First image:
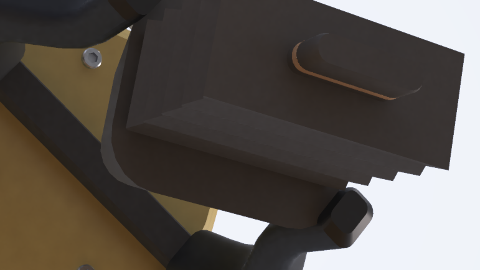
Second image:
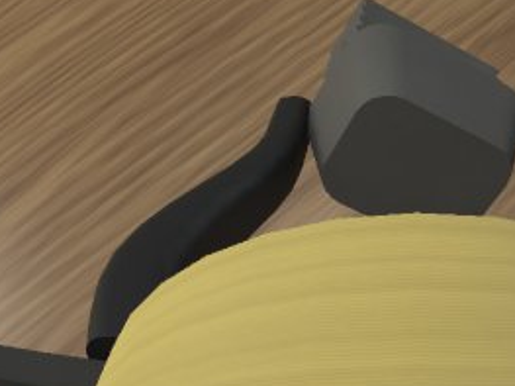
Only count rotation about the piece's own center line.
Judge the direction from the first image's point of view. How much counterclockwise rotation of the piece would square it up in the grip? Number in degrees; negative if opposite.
-30.8

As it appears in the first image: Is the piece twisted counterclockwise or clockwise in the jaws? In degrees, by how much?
30.8° counterclockwise

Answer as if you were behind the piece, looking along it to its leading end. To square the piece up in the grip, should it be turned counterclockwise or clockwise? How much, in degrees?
30.8° counterclockwise
